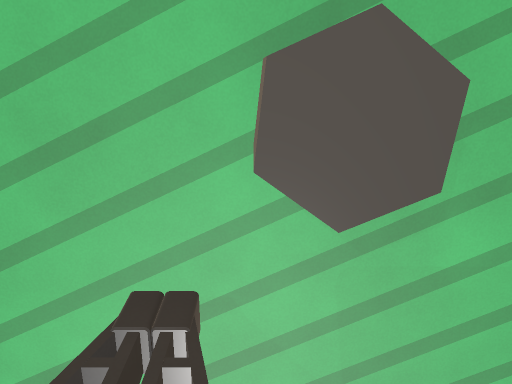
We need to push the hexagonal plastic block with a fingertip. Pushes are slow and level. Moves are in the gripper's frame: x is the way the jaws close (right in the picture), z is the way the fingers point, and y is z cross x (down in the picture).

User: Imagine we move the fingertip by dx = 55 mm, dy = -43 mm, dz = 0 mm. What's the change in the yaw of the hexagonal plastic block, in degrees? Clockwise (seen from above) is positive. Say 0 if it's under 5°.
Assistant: -40
